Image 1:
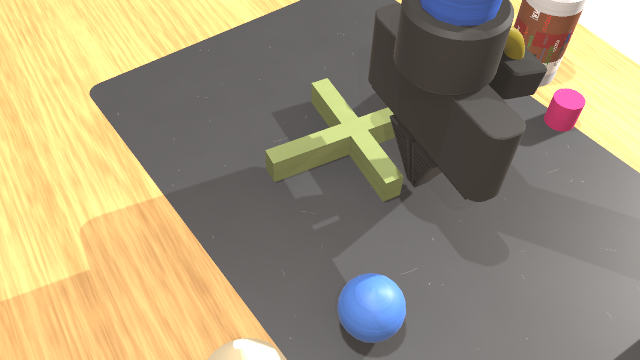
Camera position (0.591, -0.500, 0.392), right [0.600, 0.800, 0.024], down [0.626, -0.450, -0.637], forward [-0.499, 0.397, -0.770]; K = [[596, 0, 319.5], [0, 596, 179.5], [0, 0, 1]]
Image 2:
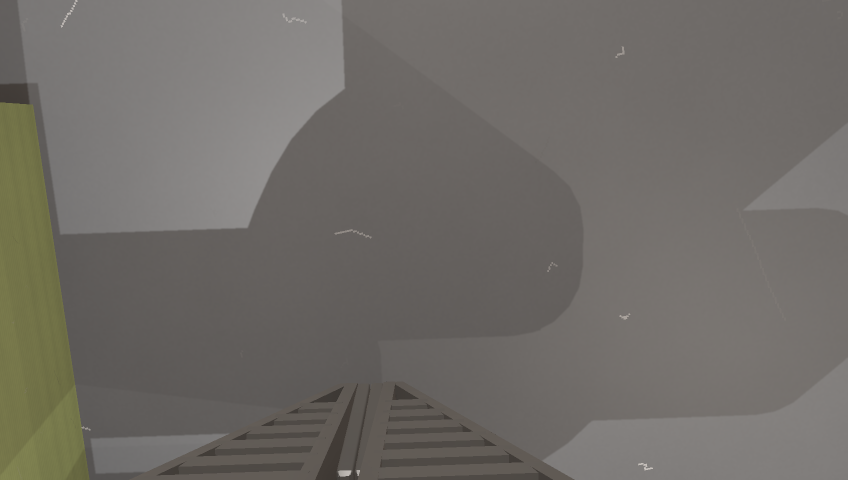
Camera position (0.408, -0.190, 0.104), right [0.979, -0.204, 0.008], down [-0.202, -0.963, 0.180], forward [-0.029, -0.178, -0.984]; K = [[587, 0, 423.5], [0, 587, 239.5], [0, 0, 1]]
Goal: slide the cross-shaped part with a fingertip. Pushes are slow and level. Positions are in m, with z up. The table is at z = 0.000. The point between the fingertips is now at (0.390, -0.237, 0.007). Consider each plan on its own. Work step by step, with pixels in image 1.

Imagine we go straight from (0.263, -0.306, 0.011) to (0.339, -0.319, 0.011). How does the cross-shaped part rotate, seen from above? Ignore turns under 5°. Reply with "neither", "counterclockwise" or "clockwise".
Center of mass: (353, 136)
Path: (264, 124) to (301, 184)
Looking along the push, its line passes 0.065 m right of the center of mass.
Pushing on the right turns it counterclockwise.
Answer: counterclockwise

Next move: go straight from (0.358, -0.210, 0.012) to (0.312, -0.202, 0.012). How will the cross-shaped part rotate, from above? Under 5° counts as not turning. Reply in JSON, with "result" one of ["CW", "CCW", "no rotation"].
Center of mass: (353, 136)
Path: (414, 141) to (387, 107)
Looking along the push, its line passes 0.046 m right of the center of mass.
Pushing on the right turns it counterclockwise.
Answer: {"result": "CCW"}

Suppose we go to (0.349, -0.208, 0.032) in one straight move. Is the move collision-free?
Path of the gripper's tip: (416, 180) to (413, 117)
Height above the table: 0.007 m to 0.032 m
Nothing is in the way.
Answer: Yes

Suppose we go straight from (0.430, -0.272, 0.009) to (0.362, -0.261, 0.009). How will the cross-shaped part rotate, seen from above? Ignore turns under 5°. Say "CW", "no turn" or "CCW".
Center of mass: (353, 136)
Path: (417, 232) to (373, 171)
Looking along the push, its line passes 0.003 m left of the center of mass.
That leaves almost no lever to turn it.
Answer: no turn

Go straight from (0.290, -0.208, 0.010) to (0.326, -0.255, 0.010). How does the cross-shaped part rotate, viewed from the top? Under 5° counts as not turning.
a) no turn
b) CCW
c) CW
Center of mass: (353, 136)
Path: (367, 98) to (352, 142)
The line of the push goes through the center of mass.
That leaves almost no lever to turn it.
Answer: a
